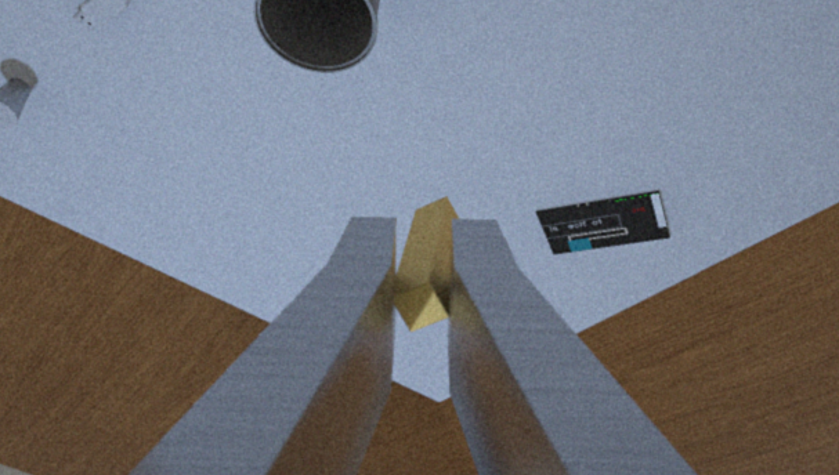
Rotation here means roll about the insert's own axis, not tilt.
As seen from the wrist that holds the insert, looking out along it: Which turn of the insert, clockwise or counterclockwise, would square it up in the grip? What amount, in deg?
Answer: 29° clockwise
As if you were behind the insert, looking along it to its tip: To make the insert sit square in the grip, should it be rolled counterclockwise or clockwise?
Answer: clockwise
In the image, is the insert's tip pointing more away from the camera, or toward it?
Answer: away
